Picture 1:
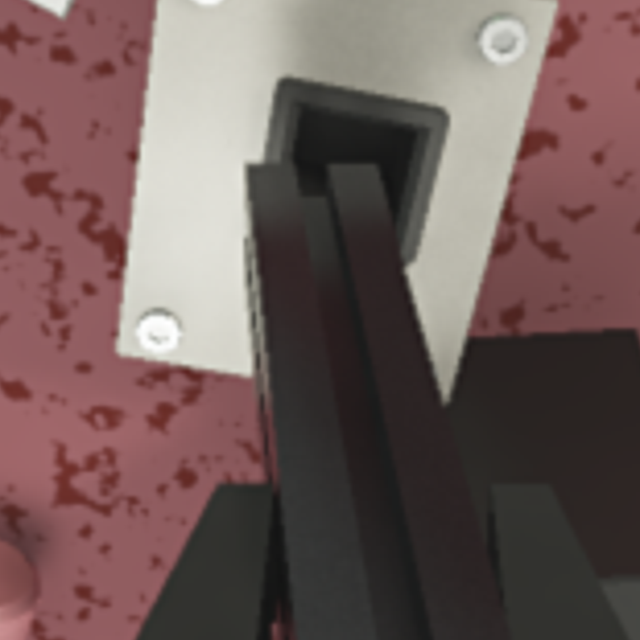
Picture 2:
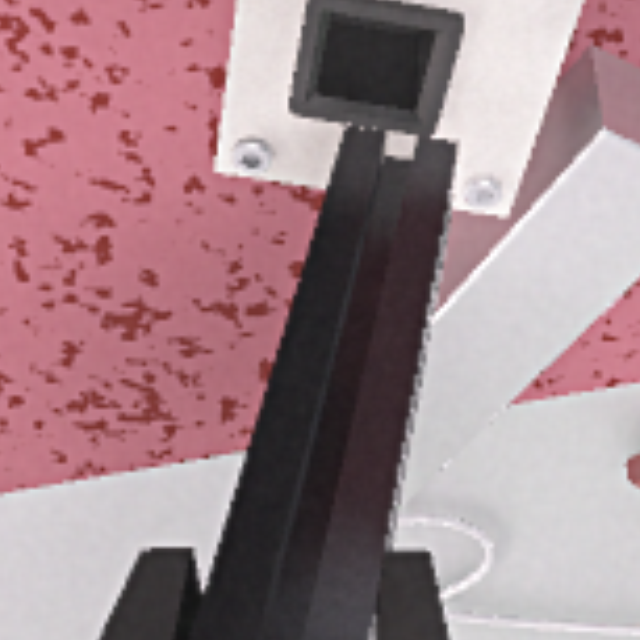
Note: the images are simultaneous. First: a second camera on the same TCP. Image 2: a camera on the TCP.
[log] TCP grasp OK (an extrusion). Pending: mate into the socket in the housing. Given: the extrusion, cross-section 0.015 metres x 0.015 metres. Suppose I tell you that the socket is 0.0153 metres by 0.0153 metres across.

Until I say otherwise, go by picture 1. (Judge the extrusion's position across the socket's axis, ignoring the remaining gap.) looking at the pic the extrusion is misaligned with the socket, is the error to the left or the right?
to the left

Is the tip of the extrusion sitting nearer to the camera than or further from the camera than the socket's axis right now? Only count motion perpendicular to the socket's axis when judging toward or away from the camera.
nearer

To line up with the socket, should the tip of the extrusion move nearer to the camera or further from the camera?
further

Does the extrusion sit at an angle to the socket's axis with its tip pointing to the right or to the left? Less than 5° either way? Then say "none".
left

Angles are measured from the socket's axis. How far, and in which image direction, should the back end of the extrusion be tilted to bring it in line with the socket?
7° to the left

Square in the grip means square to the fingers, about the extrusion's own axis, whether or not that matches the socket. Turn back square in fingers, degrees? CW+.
-4°

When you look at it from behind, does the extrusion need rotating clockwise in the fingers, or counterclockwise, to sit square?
counterclockwise

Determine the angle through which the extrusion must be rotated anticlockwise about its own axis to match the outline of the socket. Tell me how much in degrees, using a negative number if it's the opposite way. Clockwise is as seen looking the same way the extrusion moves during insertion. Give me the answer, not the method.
-8

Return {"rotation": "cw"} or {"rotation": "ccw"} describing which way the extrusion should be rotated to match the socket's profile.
{"rotation": "cw"}

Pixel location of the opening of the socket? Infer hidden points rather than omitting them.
[348, 178]

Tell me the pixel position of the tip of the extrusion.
[308, 221]

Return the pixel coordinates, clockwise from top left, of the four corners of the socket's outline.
[299, 112], [418, 135], [394, 240], [279, 219]

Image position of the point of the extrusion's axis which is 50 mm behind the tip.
[356, 485]

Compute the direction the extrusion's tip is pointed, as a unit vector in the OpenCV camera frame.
[-0.14, -0.57, 0.81]

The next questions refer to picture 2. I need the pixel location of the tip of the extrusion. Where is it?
[399, 175]

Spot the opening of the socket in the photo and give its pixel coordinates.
[374, 69]

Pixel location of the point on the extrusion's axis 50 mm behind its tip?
[319, 514]

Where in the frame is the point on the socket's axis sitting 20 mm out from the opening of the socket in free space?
[366, 166]

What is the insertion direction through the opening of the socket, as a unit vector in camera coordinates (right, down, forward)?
[-0.01, -0.62, 0.79]

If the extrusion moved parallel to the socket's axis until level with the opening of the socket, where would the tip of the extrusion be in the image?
[403, 86]

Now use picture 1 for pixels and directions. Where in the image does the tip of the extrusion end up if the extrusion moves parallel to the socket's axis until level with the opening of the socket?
[315, 156]
